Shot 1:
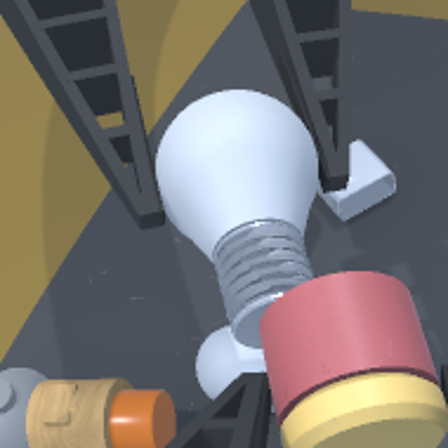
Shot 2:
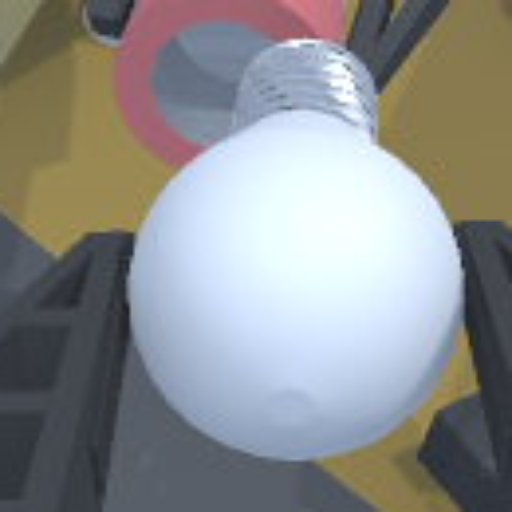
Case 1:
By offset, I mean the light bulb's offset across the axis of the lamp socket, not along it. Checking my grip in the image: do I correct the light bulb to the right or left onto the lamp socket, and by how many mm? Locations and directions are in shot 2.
Left, 10 mm
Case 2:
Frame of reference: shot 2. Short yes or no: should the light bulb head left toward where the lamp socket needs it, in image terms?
Yes
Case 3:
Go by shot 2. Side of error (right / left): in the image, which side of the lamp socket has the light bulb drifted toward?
Right
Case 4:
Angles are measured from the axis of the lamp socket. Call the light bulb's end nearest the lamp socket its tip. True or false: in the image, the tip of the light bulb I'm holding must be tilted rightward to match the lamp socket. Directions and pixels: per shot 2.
True
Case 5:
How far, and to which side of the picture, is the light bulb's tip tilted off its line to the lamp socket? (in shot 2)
3° to the left
